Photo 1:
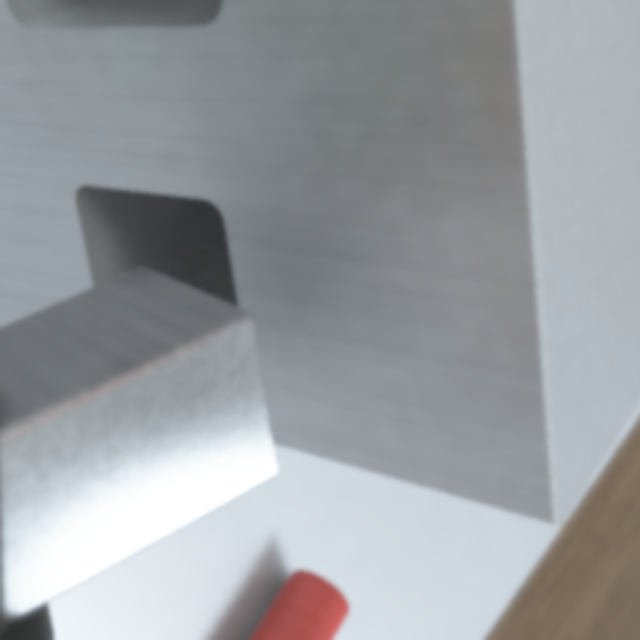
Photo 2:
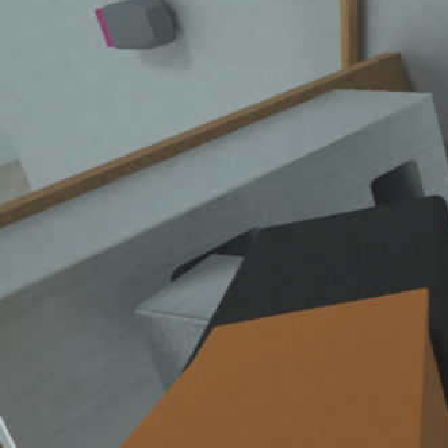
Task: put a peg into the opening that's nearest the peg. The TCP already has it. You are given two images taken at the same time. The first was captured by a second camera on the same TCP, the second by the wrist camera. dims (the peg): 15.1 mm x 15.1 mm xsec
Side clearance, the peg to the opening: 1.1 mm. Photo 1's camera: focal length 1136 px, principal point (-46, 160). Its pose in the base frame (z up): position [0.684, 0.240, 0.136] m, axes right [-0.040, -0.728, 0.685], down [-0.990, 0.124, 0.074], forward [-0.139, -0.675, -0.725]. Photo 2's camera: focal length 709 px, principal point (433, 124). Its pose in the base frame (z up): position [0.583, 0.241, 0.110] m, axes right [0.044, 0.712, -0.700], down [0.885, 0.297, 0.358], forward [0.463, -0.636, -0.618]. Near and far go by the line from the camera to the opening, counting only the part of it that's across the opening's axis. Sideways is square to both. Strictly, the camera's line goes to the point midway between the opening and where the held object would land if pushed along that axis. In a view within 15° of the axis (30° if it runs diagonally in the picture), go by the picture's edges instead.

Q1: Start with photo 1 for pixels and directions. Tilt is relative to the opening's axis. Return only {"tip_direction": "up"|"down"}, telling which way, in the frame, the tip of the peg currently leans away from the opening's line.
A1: {"tip_direction": "down"}

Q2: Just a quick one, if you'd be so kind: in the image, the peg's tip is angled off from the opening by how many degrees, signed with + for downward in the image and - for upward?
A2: +12°

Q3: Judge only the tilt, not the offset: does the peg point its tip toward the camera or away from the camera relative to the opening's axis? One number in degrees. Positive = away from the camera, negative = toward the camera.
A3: -13

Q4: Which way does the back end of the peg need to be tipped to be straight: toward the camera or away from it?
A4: The back end needs to be tipped toward the camera.

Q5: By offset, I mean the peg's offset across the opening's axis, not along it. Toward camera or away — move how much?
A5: 6 mm away from the camera.

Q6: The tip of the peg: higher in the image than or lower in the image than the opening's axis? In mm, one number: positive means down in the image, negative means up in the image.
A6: 9

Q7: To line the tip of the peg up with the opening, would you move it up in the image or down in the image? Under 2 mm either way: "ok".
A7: up
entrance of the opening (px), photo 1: (157, 274)
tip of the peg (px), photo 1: (209, 363)
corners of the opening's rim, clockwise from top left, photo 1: (71, 183), (221, 200), (249, 371), (103, 336)
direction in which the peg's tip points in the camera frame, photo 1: [0.87, -0.32, 0.38]
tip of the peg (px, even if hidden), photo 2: (190, 324)
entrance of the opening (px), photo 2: (234, 293)
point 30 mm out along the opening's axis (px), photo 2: (344, 347)
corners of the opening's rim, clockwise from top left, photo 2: (167, 272), (264, 221), (293, 311), (203, 368)
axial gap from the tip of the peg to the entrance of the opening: 8 mm
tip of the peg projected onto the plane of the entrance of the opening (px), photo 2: (168, 310)
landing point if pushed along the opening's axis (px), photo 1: (258, 321)
